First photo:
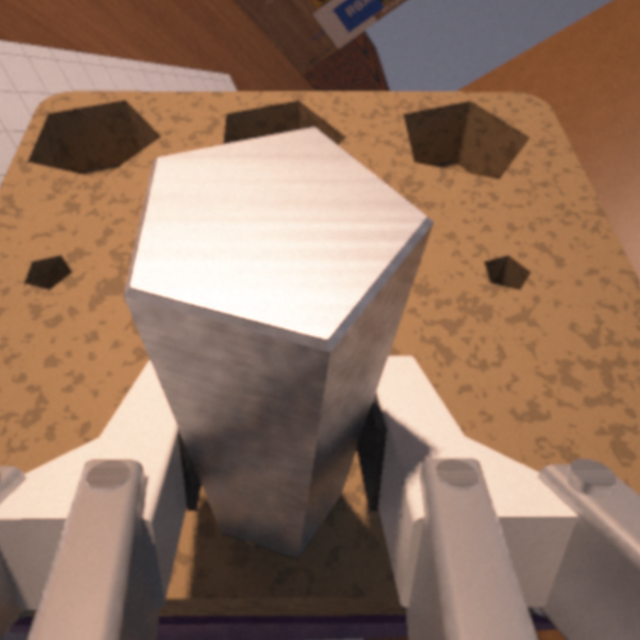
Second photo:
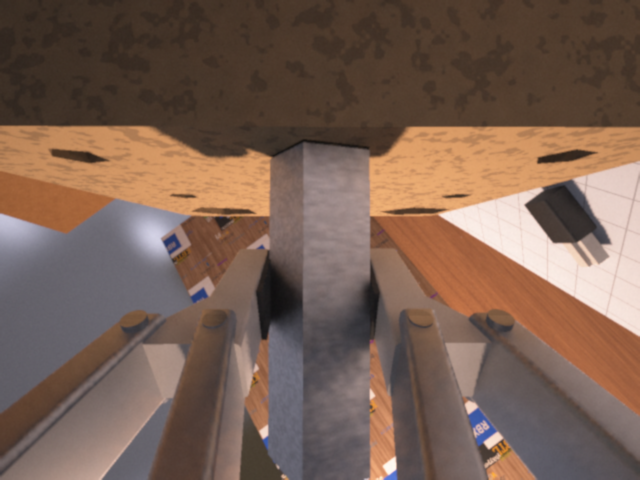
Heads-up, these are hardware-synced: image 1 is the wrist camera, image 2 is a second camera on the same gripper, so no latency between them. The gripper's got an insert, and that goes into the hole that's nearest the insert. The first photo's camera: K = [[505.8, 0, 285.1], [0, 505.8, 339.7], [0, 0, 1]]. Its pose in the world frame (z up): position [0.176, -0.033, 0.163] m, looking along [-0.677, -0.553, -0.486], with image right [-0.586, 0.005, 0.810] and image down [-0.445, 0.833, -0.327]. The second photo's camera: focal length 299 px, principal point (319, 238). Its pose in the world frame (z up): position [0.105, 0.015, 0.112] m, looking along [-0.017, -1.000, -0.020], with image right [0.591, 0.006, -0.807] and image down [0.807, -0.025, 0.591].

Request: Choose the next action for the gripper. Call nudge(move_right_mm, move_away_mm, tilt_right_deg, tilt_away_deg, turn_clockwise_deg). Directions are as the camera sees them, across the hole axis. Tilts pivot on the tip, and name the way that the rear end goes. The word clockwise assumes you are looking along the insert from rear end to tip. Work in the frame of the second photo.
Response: nudge(0.0, 0.1, 0, 0, 0)
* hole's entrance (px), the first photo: (277, 493)
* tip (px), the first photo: (277, 493)
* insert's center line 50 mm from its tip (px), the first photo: (275, 384)
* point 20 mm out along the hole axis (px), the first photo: (276, 461)
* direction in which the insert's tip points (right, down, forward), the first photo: [-0.01, 0.55, 0.83]
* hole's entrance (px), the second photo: (322, 156)
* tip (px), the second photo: (322, 157)
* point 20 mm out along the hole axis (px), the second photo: (322, 229)
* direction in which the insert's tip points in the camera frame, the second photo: [0.00, -1.00, 0.03]
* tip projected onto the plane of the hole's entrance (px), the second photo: (322, 156)
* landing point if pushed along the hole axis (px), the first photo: (277, 493)
